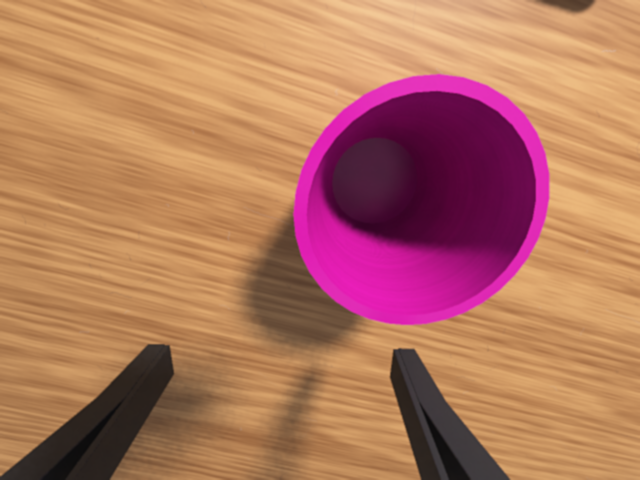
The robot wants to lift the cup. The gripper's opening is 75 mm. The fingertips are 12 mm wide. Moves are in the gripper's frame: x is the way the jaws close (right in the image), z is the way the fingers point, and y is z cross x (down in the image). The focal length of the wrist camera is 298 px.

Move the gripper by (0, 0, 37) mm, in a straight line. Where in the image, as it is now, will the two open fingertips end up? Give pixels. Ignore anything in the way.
(209, 303) and (372, 306)

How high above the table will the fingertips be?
28 mm

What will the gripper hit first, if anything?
Nothing

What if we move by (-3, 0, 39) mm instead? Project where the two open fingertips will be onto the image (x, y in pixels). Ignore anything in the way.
(204, 300) and (364, 303)

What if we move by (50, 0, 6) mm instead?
(318, 350) and (522, 353)
